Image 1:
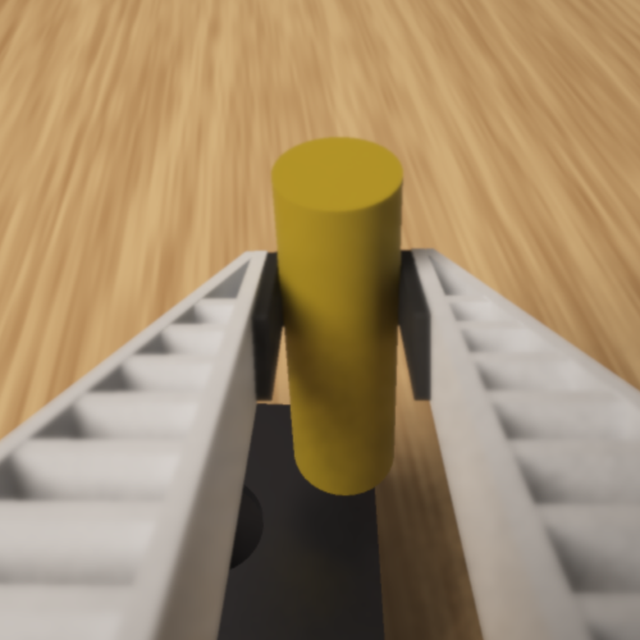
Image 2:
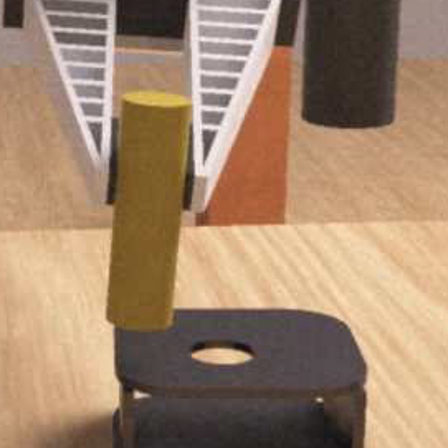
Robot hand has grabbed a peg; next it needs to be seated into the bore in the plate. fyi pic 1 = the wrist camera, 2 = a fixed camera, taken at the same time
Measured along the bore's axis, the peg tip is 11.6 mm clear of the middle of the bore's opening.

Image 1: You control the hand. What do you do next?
Swing the peg's back end 4° to the right, pivoting on its leading end. Shift the peg 2.26 cm to the left and 0.64 cm nearer to the camera. Then push it straight in.
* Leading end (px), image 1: (343, 449)
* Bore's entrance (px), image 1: (212, 522)
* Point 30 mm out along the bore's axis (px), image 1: (204, 409)
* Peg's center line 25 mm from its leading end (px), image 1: (341, 348)
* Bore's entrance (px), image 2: (221, 351)
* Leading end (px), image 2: (138, 319)
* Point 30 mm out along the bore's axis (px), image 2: (224, 243)
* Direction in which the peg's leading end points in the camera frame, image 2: [-0.06, 0.96, 0.28]
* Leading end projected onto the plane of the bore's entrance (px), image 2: (138, 361)
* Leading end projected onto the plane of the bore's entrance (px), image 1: (340, 489)
